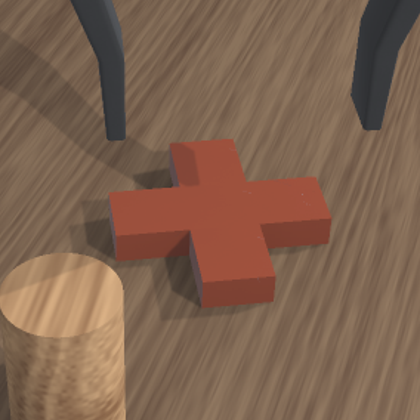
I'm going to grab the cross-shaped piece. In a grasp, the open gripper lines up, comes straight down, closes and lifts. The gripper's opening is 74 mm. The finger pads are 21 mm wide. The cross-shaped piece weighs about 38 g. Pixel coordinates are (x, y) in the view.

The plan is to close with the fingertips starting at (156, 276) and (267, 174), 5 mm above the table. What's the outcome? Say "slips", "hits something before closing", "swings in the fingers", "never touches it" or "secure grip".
secure grip
